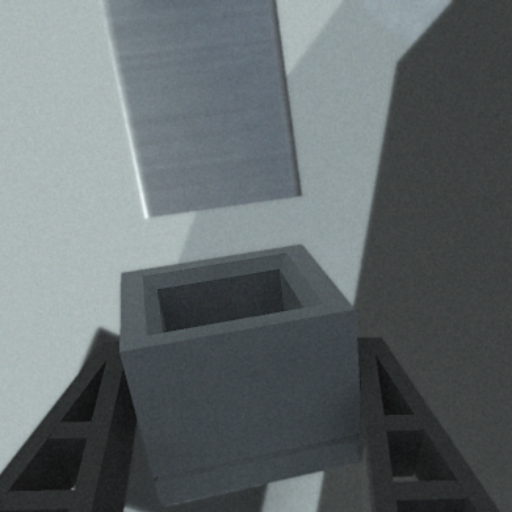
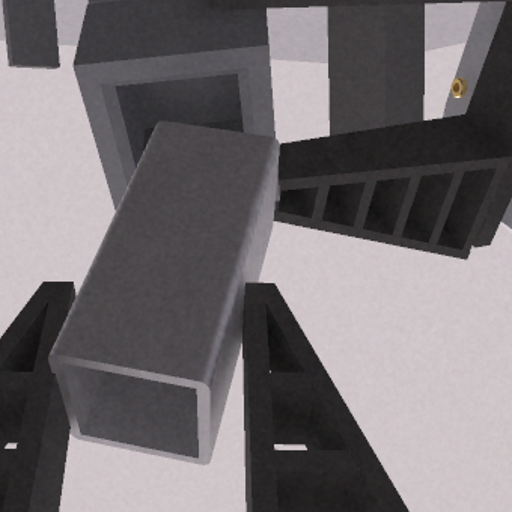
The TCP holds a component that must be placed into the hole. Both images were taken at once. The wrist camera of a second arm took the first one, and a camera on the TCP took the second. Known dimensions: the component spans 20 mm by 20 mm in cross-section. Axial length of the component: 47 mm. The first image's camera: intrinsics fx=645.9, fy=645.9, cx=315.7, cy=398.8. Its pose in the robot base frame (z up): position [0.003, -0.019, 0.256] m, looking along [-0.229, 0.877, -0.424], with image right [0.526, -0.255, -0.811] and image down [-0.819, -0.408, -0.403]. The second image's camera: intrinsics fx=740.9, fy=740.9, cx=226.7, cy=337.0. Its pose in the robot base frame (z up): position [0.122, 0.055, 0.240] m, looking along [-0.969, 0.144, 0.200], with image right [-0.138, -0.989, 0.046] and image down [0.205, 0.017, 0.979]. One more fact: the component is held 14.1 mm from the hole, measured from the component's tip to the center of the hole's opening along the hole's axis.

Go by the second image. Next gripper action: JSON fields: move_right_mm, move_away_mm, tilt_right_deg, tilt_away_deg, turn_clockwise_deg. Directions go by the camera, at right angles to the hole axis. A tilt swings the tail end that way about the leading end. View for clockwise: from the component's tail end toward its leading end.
{"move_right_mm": -5.7, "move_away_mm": 2.4, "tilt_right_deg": 13, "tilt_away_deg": -2, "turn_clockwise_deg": -7}
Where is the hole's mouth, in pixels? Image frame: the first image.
(225, 289)
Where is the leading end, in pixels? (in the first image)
(225, 205)
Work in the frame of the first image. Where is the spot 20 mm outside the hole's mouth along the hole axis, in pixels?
(203, 155)
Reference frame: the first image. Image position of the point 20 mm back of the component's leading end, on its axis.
(198, 44)
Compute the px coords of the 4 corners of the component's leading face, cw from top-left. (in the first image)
(142, 218), (162, 213), (292, 195), (303, 196)
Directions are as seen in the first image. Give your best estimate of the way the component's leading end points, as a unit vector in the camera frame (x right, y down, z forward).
[0.13, 0.94, 0.32]
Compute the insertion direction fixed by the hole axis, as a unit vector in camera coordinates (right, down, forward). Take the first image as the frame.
[0.08, 0.85, 0.52]
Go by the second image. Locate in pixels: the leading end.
(216, 179)
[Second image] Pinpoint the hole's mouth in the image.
(185, 138)
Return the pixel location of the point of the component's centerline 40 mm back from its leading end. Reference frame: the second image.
(149, 370)
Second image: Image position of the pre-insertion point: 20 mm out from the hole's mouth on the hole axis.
(181, 212)
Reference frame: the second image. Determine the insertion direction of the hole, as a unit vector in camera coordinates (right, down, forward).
[-0.01, -0.77, 0.64]
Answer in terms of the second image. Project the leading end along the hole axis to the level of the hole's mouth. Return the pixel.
(217, 128)
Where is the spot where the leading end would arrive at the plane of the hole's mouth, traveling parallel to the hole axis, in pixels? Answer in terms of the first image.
(240, 301)
